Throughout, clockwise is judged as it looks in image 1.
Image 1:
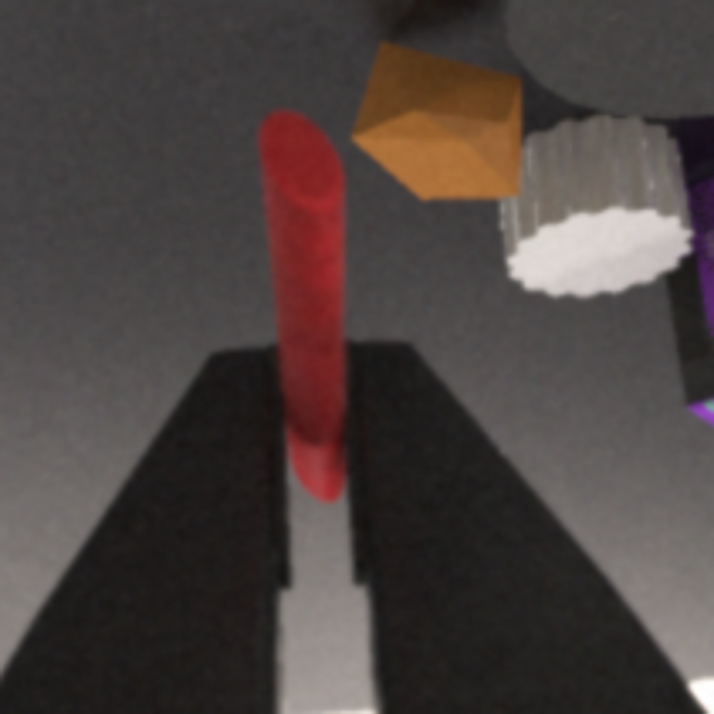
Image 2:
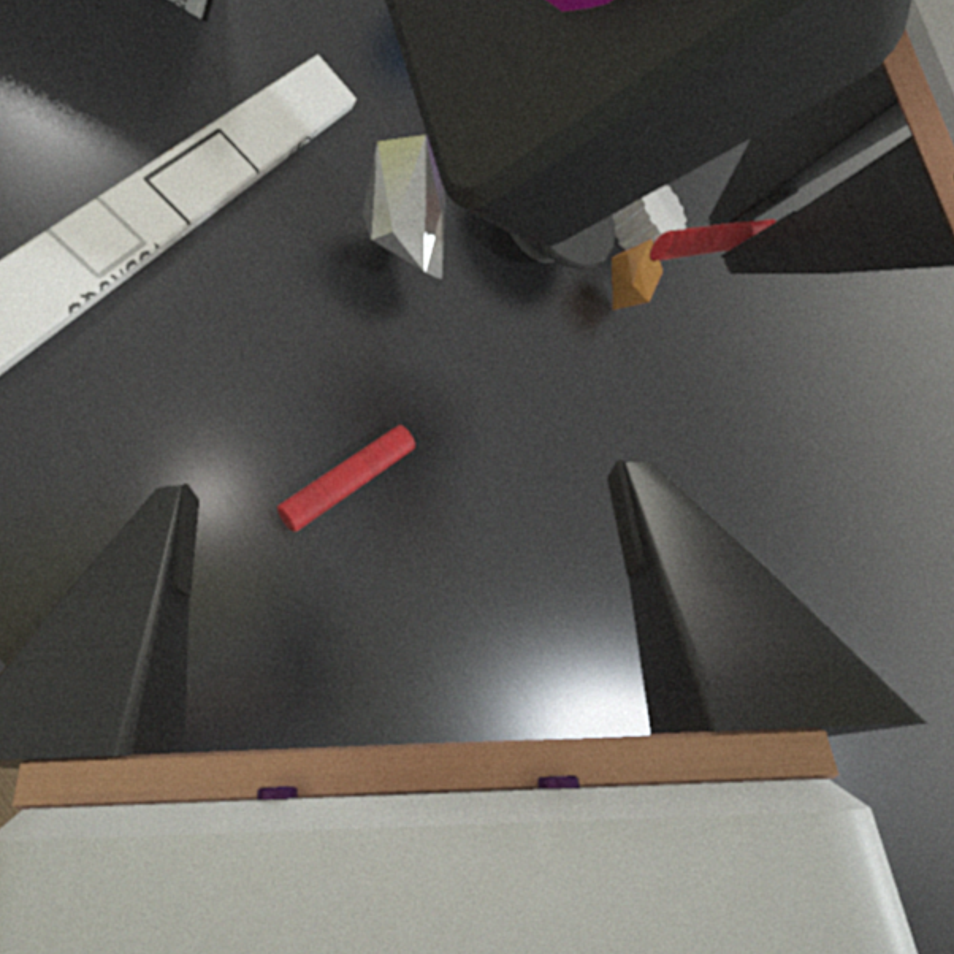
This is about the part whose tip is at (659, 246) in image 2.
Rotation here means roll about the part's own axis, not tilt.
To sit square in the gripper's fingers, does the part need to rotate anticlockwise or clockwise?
clockwise
